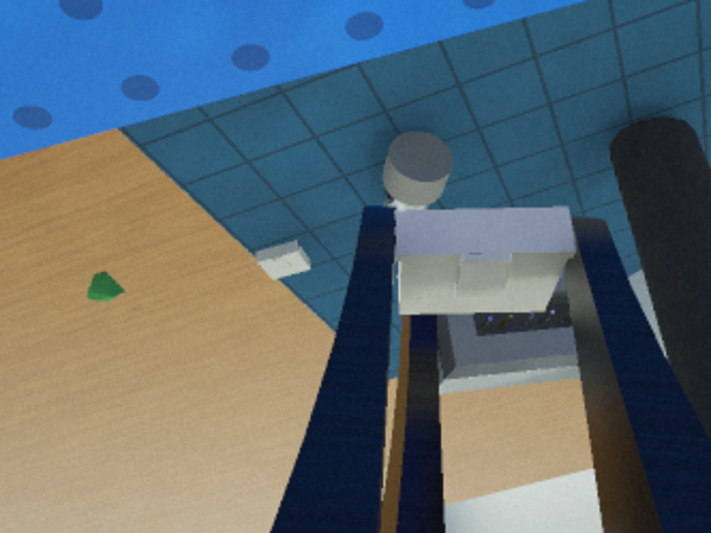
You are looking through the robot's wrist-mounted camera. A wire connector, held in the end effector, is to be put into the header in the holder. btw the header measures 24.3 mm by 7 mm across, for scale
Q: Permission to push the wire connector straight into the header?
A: No. Tilt the wire connector's rear end 8 degrees right and 4 degrees toward the bottom of the picture, pivoting on its leading end. Turn it 7 degrees counterclockwise, as seen from its rear end. Shift the wire connector 16.4 mm right and 2.3 mm toward the top of the picture. Then guide it straight in.
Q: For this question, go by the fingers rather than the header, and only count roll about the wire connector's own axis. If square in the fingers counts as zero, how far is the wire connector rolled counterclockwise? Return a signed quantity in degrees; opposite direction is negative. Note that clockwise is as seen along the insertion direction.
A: 5
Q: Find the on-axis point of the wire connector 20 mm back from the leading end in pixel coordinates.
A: (481, 240)
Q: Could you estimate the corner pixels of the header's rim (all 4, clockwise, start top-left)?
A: (469, 299), (589, 288), (599, 323), (477, 336)
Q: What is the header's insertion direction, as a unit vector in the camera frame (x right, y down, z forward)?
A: [-0.11, 0.54, 0.84]
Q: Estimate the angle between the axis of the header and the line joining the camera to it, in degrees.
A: 26 degrees
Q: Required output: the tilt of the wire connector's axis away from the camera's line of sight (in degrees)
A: 24 degrees
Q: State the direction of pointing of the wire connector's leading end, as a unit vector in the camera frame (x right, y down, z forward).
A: [0.03, 0.60, 0.80]
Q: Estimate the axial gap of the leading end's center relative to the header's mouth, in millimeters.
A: 15.0 mm
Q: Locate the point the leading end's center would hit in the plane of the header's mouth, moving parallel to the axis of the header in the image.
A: (450, 320)
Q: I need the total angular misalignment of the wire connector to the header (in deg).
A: 9 degrees
